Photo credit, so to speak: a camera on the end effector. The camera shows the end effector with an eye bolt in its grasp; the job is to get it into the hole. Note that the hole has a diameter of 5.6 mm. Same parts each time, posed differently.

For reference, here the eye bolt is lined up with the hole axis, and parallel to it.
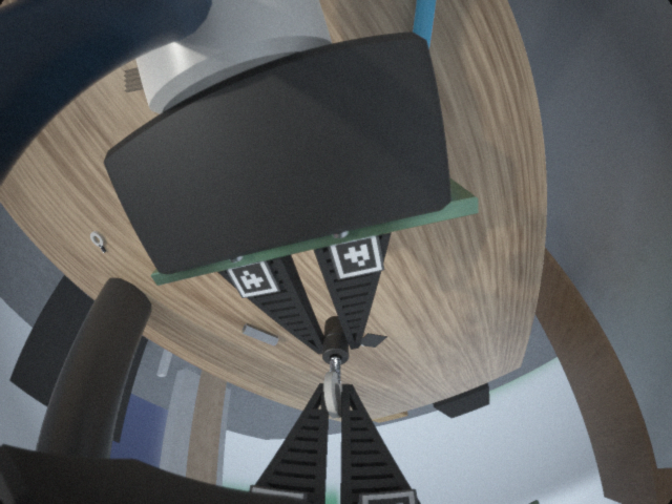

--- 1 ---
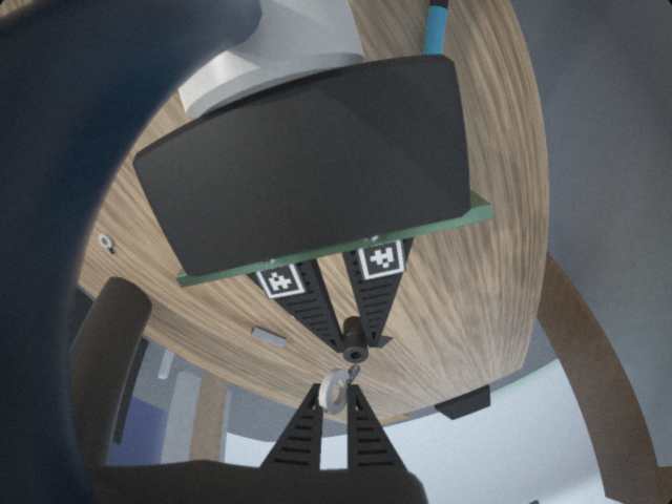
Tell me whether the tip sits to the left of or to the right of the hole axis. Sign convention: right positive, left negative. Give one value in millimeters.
0

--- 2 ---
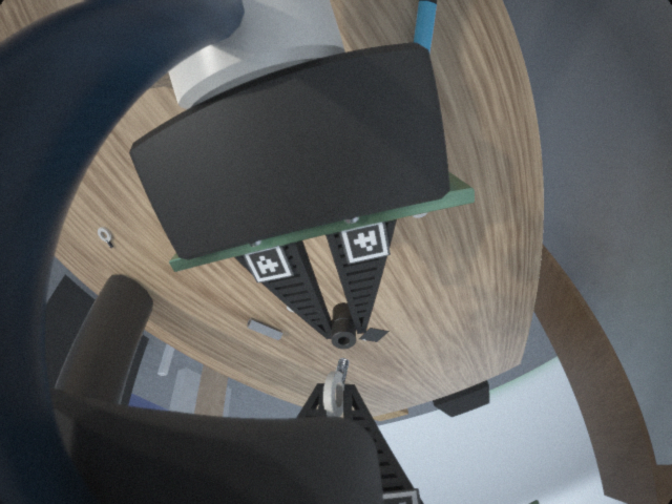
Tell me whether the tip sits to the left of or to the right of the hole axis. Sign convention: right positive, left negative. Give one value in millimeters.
0

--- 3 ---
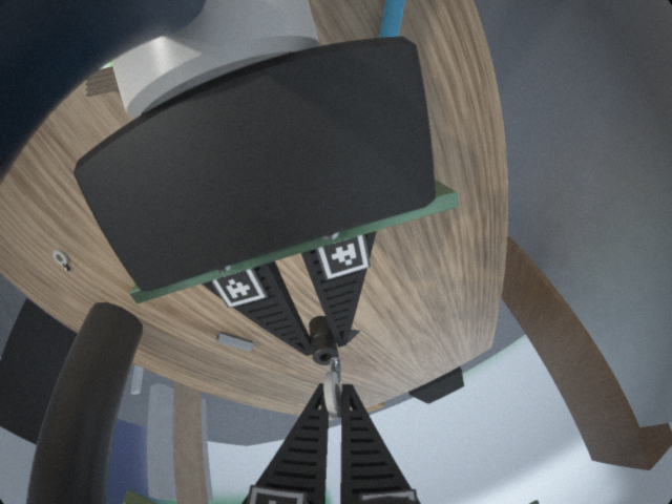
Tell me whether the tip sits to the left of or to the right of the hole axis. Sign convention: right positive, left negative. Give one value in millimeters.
4

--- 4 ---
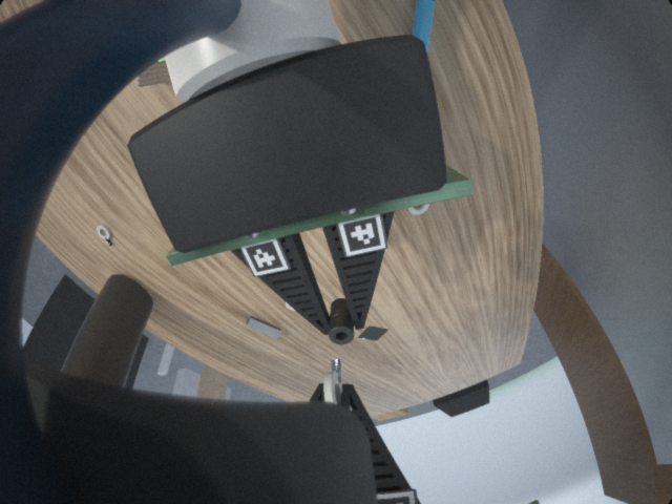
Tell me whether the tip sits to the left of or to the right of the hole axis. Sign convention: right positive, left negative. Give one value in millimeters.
-2

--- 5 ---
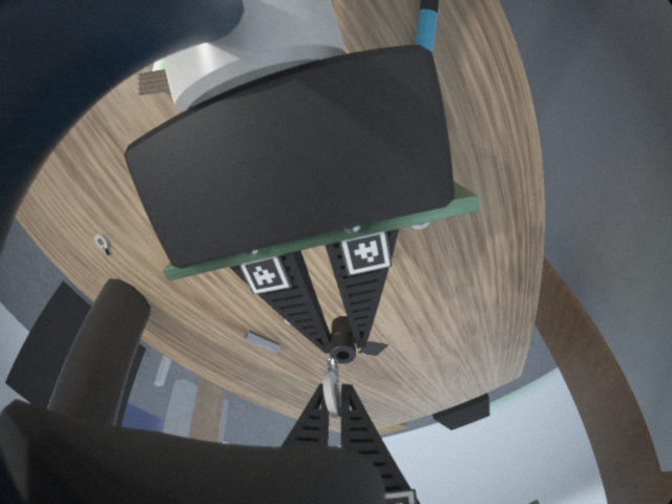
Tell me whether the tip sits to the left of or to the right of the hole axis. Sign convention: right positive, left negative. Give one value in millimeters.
-5

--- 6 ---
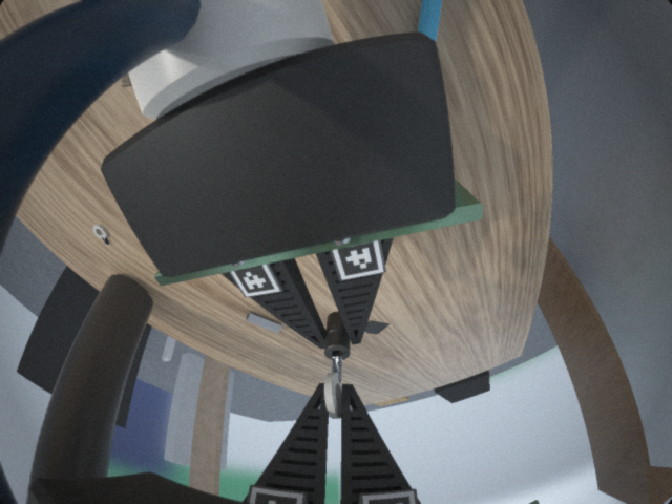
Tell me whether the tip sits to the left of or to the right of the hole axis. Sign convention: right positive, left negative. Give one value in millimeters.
0

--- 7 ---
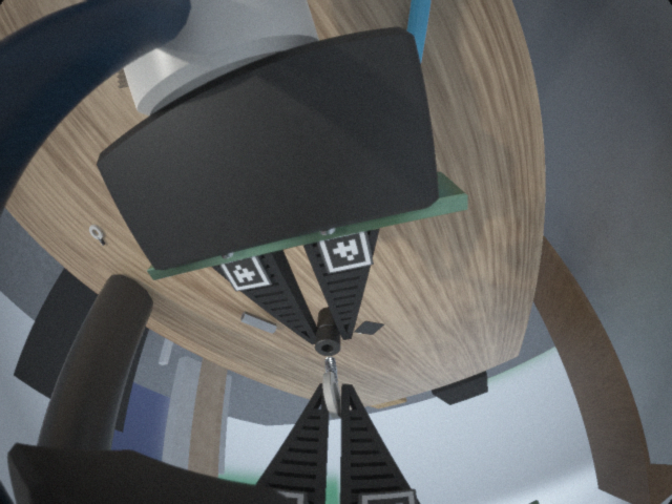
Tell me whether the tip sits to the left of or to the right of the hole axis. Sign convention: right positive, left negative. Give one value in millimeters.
1
